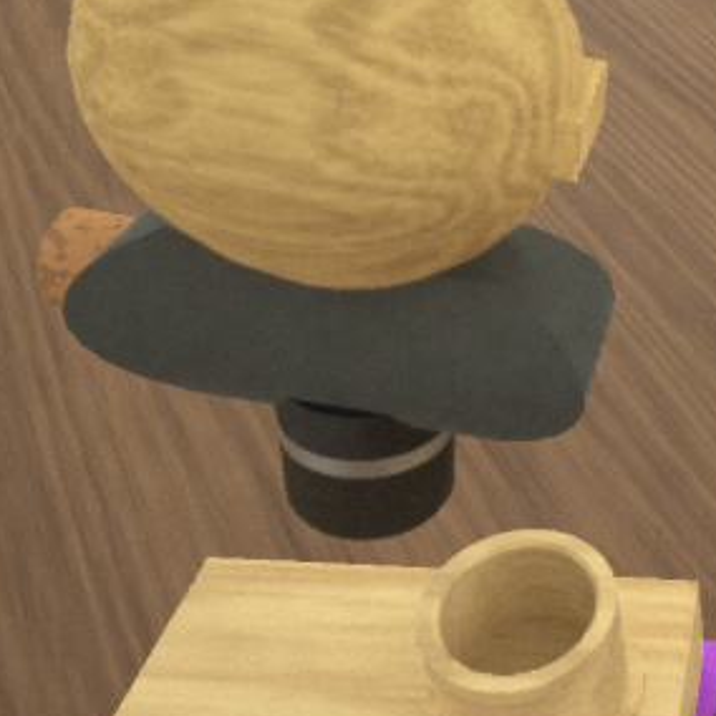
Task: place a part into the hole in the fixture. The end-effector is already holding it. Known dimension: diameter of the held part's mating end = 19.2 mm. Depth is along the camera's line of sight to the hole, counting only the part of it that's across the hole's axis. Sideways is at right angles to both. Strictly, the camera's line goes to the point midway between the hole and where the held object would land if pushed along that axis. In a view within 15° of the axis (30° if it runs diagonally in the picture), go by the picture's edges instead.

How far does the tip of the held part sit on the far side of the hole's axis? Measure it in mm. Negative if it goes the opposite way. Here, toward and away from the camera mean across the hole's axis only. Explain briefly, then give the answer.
Tip at (372, 484), hole at (517, 605)
Gap along the axis ≈ 13.4 mm
Pushed straight in, it lands at (396, 555)
Its miss has a component of 85.6 px further from the camera
Scale that way ≈ 5.97 px/mm
Offset = 85.6 / 5.97 = 14.3 mm
Final answer: 14.3
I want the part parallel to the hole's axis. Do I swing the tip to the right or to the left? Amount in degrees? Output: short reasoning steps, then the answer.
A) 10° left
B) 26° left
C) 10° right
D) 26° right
Tip at (372, 484)
50 mm back along its center line: (351, 109)
If it were straight, that would be at (245, 113)
The difference has a component of 103.2 px to the right
At about 11.47 px/mm, that's 103.2 / 11.47 = 9.0 mm
Its tail end leans asin(9.0 / 50) = 10° that way, so its tip points to the left
Final answer: C
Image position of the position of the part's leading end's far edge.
(360, 435)
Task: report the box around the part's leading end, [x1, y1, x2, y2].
[290, 434, 450, 540]
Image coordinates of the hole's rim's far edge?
(498, 549)
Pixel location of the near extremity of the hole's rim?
(538, 666)
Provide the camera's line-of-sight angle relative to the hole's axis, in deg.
39
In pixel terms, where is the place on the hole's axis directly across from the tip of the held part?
(500, 534)
